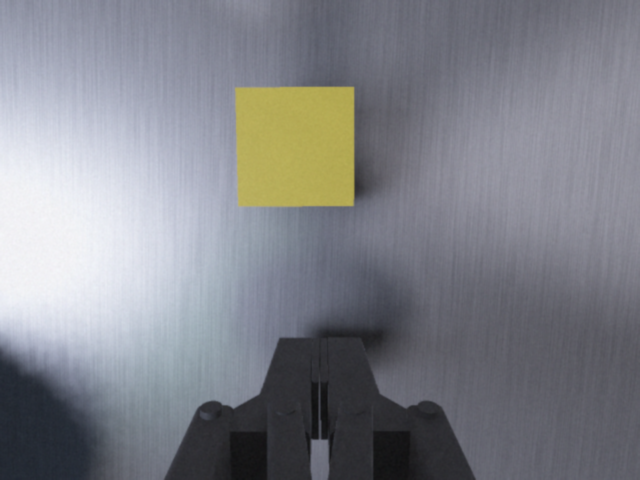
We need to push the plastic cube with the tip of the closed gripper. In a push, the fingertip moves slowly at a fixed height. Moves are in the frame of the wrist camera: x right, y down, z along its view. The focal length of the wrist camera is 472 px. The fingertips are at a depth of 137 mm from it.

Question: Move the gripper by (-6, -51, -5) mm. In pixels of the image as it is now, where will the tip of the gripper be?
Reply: (297, 187)

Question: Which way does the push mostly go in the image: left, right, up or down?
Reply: up

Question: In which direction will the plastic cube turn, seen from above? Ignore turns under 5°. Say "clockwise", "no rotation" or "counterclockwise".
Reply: no rotation
